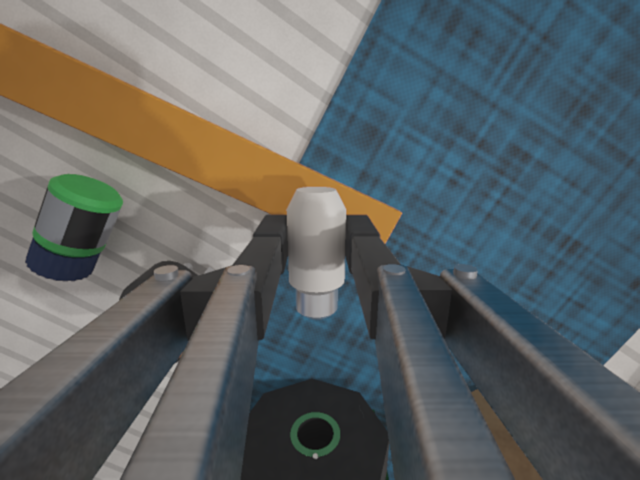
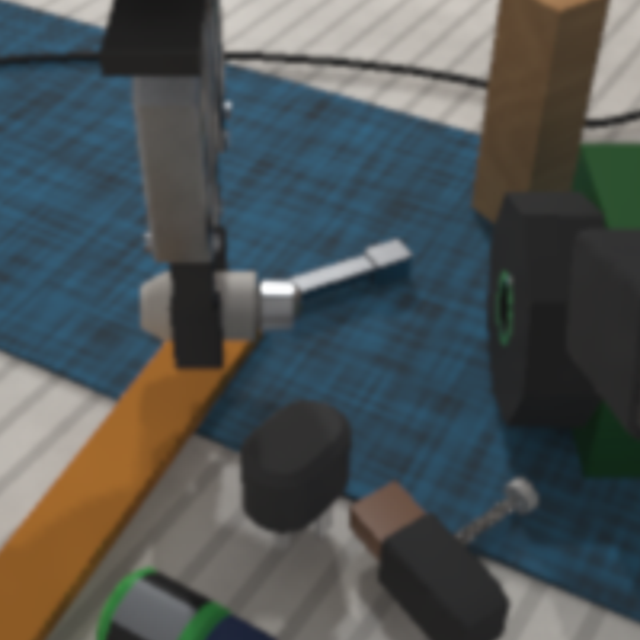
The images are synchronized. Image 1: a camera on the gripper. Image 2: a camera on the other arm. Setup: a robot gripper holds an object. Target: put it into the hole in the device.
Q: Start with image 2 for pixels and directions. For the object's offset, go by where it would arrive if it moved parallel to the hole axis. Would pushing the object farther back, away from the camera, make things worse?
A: Yes
